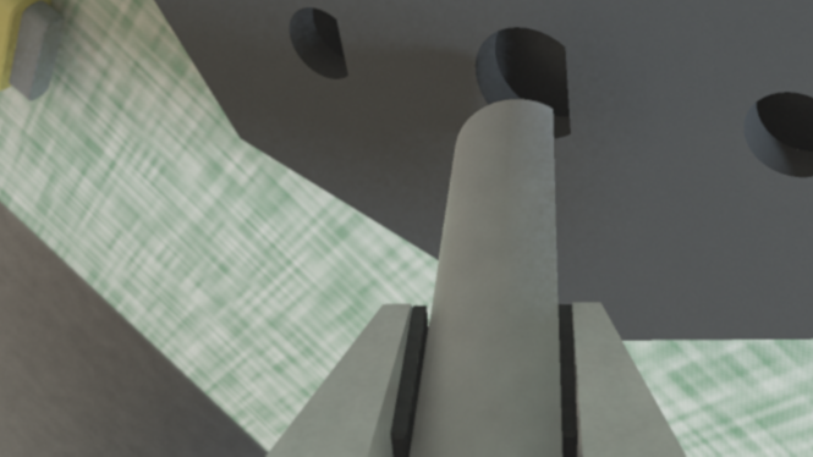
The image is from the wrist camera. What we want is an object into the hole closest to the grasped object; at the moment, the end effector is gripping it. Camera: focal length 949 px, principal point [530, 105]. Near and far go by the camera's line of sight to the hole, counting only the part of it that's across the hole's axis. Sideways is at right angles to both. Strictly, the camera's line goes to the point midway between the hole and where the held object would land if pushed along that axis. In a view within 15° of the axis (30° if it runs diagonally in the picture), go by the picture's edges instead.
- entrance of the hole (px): [531, 84]
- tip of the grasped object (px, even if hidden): [517, 150]
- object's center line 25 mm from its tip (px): [513, 255]
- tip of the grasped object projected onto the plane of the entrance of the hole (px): [557, 101]
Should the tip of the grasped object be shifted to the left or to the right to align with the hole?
left
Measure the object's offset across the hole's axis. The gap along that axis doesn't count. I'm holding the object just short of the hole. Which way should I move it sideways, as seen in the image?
Left.
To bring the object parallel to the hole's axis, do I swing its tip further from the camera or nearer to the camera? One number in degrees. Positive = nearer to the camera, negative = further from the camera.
19.6
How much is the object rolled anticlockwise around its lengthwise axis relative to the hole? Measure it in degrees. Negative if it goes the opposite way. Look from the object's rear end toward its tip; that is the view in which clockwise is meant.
-2.4
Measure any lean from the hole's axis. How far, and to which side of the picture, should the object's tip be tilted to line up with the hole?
17.9° to the right
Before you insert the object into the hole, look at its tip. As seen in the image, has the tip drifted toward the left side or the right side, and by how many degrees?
The left side, 17.9 degrees
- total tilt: 26.3°
